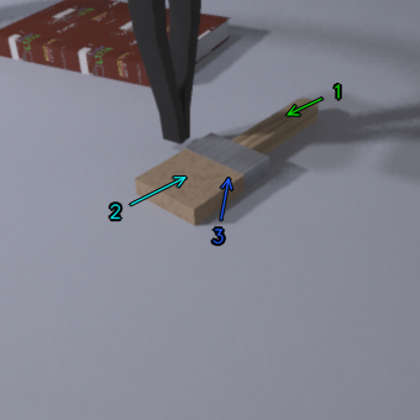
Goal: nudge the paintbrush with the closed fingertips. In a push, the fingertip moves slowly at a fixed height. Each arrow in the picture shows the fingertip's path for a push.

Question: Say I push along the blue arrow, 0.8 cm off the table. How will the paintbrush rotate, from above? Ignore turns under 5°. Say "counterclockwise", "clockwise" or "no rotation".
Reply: clockwise
